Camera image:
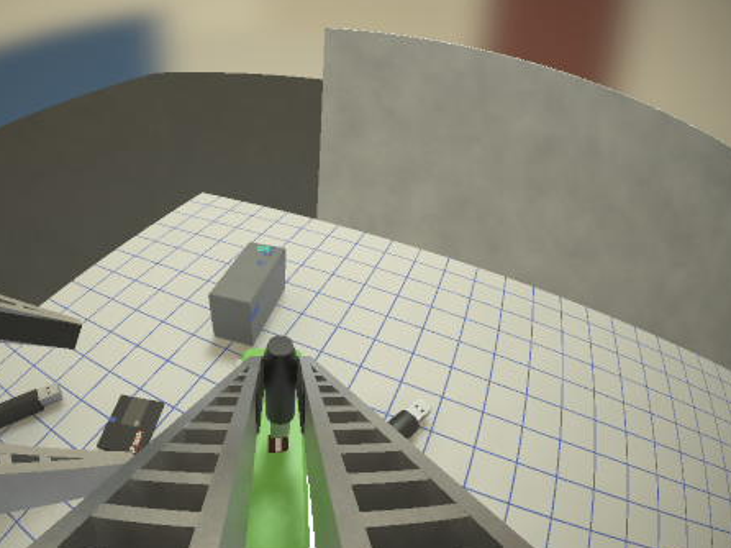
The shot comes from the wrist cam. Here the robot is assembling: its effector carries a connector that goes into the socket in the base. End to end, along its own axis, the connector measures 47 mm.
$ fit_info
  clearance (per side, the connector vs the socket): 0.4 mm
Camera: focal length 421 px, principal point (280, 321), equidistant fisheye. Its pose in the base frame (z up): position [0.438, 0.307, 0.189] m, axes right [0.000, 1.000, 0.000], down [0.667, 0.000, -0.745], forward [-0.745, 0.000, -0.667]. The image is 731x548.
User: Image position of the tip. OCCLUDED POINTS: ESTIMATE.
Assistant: (280, 429)

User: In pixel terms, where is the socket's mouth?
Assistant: (278, 443)

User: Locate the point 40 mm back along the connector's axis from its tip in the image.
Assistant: (280, 361)

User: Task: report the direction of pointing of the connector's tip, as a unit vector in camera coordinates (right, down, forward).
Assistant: [0.00, 0.74, 0.67]

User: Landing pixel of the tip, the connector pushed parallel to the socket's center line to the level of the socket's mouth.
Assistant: (280, 436)

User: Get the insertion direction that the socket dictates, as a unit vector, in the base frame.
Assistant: [0.00, 0.00, -1.00]

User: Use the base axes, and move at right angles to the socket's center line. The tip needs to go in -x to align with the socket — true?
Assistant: No

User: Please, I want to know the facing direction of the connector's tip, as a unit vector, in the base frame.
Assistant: [0.00, 0.00, -1.00]

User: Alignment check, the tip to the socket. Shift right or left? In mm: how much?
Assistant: Left, 0.8 mm

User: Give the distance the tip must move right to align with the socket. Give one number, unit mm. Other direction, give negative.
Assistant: -0.8

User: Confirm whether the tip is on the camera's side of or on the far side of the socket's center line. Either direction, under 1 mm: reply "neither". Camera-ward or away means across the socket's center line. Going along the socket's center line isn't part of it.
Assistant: Far side

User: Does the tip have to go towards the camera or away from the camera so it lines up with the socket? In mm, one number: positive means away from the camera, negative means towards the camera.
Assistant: -3.5

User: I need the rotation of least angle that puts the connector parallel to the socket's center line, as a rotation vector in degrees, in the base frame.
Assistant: [0, 0, 0]

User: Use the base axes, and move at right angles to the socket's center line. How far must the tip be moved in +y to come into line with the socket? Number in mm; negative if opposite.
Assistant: -0.8
